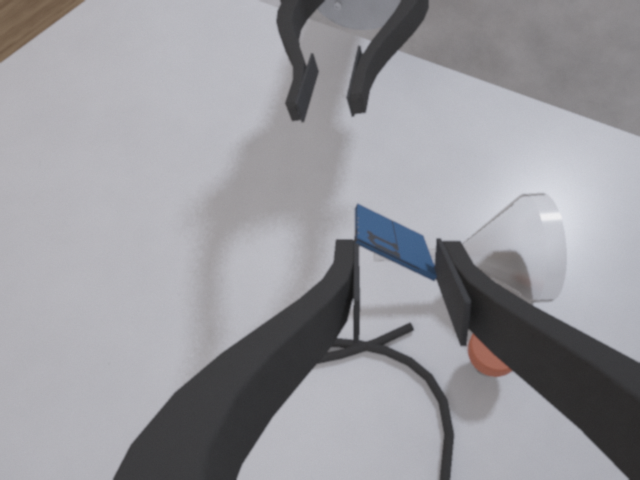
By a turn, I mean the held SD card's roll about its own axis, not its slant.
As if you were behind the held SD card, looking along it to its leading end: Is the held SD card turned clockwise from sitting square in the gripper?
yes
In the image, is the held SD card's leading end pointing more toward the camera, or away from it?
away
